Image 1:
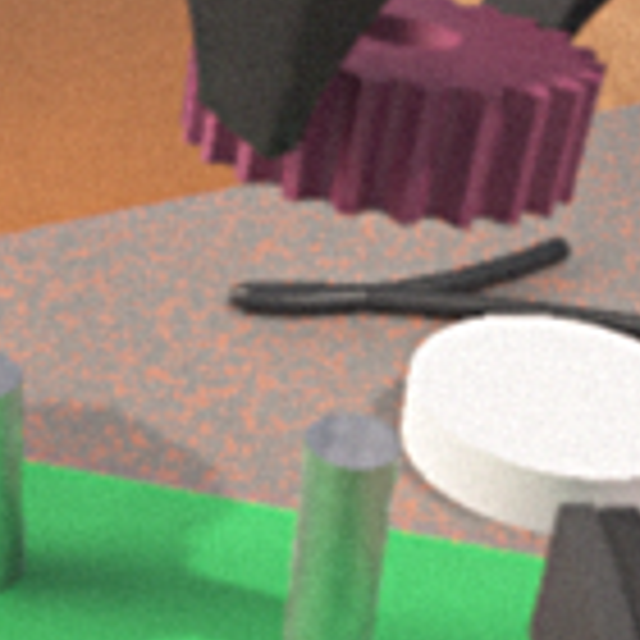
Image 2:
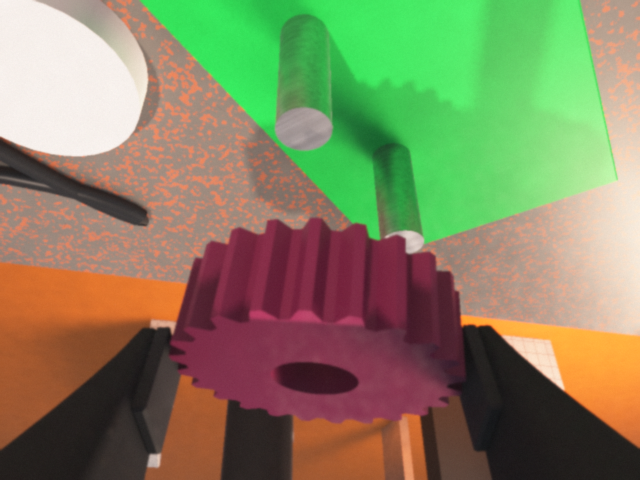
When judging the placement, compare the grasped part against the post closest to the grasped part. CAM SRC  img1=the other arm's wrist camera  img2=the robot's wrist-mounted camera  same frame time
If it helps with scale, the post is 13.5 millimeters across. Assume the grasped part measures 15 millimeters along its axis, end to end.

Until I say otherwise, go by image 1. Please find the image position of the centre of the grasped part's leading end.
(375, 150)
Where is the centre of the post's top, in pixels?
(353, 440)
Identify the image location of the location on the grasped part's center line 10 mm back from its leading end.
(390, 72)
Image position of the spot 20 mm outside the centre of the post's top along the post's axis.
(368, 316)
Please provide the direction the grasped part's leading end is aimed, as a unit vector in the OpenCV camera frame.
[-0.12, 0.90, 0.42]
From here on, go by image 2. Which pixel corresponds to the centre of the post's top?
(303, 130)
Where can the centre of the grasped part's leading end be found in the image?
(322, 299)
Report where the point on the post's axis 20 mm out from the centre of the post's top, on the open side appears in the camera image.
(303, 195)
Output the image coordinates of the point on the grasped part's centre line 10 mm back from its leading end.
(317, 350)
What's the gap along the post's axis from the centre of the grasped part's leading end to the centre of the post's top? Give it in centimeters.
4.53 cm
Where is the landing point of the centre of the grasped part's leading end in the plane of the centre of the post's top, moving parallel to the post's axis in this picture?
(319, 128)
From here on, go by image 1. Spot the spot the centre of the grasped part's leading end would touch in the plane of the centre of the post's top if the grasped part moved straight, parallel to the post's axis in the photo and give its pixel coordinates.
(338, 452)
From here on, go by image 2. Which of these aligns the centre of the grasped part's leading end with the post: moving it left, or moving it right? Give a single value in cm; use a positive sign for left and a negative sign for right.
0.38
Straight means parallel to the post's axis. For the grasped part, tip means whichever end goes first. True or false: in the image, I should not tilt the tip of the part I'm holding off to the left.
False
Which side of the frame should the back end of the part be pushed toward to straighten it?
Right
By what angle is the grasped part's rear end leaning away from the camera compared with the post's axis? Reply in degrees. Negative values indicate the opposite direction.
-1
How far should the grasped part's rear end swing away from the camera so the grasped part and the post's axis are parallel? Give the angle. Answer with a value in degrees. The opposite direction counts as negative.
1
